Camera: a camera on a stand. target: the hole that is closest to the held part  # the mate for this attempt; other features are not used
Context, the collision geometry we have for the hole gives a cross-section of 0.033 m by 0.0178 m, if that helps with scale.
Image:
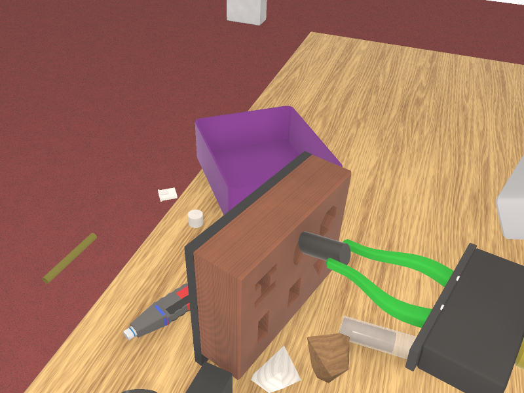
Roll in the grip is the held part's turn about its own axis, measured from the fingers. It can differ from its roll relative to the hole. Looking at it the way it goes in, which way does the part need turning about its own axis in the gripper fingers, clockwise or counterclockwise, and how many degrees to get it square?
32° clockwise
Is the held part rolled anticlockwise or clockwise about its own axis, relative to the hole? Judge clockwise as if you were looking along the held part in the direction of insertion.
anticlockwise
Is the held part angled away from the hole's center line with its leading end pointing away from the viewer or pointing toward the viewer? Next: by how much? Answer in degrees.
4° away
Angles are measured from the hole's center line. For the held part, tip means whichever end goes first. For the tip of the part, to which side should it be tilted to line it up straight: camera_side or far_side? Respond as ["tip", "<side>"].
["tip", "camera_side"]
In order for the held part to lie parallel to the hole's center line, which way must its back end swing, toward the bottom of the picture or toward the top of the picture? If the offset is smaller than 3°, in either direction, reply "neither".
down
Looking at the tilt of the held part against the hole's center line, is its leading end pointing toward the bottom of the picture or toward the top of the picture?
down
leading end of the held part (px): [305, 242]
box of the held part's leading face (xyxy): [298, 231, 311, 253]
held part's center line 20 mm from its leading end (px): [326, 249]
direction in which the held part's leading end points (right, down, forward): [-0.84, -0.23, 0.49]
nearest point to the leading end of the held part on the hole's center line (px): [301, 251]
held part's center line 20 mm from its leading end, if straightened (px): [325, 253]
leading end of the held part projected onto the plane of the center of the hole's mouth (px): [303, 241]
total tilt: 10°
